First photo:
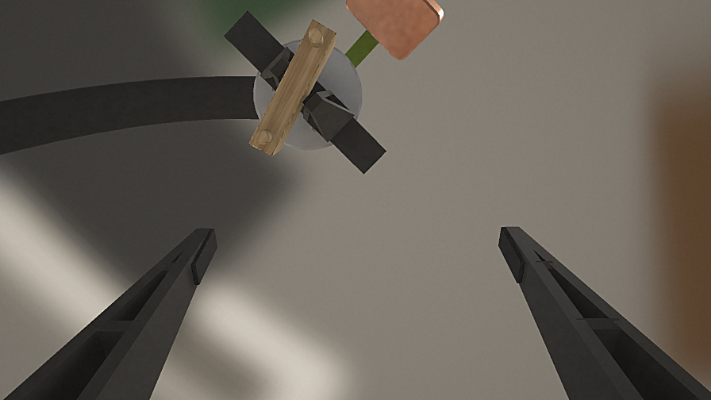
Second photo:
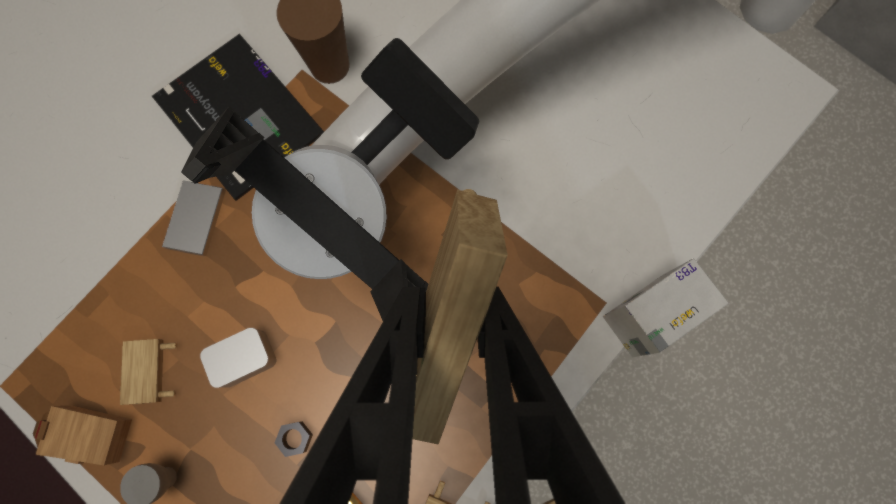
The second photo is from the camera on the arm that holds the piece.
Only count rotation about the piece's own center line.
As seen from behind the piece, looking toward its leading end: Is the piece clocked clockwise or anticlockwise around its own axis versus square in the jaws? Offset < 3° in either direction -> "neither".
Clockwise
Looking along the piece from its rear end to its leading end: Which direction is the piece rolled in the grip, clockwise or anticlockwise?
Clockwise
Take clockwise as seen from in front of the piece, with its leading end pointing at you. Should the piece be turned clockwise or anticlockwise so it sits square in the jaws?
Clockwise
